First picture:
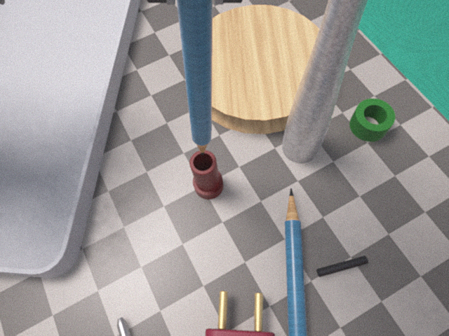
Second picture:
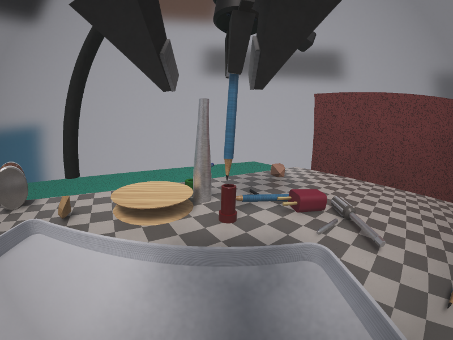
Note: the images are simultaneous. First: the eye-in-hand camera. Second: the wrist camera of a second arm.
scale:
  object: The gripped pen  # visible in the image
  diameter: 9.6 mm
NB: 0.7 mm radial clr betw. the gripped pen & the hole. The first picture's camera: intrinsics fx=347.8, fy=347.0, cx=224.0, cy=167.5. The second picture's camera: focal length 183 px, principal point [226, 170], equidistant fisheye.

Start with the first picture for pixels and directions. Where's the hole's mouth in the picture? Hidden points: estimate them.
[202, 161]
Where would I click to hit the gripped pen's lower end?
[202, 154]
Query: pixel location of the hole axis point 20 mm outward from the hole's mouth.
[198, 145]
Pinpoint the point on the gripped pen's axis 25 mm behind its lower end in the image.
[201, 133]
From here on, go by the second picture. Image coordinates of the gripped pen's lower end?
[226, 180]
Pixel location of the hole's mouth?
[228, 185]
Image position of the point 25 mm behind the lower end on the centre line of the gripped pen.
[228, 155]
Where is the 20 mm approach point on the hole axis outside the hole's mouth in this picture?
[229, 165]
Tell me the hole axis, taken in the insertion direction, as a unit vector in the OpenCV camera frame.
[-0.03, 0.98, 0.19]
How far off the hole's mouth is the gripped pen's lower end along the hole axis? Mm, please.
5.3 mm
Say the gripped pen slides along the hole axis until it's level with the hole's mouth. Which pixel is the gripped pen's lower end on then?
[226, 185]
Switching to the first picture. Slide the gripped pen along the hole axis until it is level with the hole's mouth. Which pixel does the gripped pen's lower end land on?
[203, 158]
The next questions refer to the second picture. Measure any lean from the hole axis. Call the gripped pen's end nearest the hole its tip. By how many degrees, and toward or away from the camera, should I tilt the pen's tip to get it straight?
5 degrees, away from the camera.
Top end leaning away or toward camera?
away
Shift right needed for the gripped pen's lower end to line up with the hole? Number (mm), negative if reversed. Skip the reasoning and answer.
2.1
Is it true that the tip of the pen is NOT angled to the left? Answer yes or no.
no
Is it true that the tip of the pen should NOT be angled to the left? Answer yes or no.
yes
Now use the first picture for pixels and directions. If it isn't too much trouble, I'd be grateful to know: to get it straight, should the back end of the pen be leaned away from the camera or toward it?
Away
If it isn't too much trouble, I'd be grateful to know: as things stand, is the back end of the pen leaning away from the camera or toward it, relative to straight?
Toward
